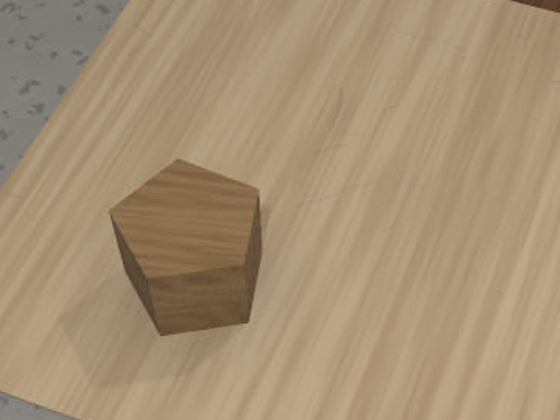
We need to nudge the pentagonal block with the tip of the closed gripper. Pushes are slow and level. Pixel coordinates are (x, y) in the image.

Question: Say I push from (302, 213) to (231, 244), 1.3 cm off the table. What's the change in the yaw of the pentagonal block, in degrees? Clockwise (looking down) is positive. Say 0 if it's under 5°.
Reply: 0

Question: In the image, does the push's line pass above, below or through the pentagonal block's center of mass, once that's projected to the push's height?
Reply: Through it

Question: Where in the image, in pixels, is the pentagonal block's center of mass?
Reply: (192, 250)

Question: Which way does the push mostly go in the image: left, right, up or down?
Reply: left
